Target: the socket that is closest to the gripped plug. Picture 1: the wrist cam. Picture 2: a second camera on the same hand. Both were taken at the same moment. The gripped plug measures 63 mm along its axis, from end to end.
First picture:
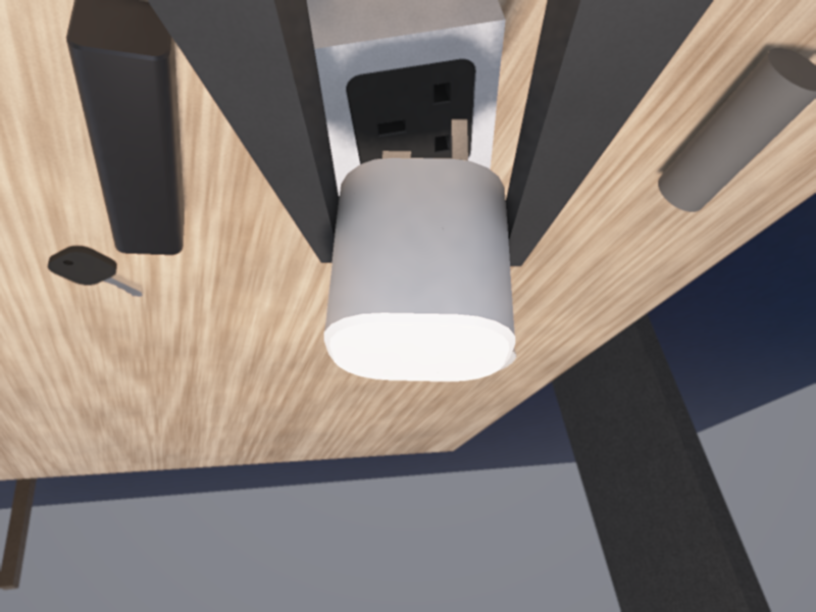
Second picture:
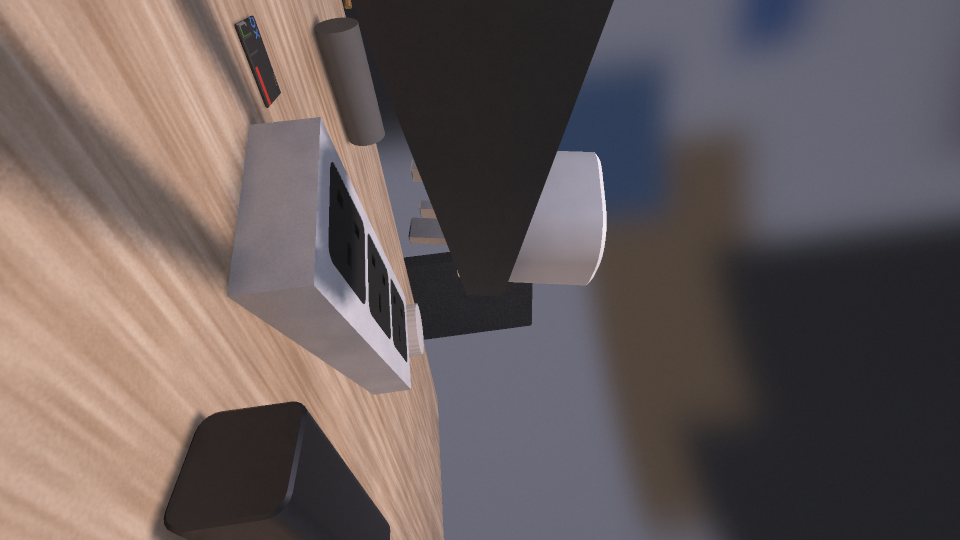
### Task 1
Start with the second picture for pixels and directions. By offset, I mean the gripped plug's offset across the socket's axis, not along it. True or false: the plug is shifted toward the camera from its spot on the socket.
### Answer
True
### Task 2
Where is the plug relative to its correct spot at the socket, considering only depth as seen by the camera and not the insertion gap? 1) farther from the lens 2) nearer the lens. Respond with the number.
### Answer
2
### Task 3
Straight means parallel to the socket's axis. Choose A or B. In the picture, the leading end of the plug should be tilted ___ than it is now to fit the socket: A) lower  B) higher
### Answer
A
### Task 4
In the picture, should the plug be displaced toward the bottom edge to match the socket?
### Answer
Yes
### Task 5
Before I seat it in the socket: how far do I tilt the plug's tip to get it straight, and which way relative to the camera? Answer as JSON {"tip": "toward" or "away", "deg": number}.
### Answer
{"tip": "toward", "deg": 5.5}
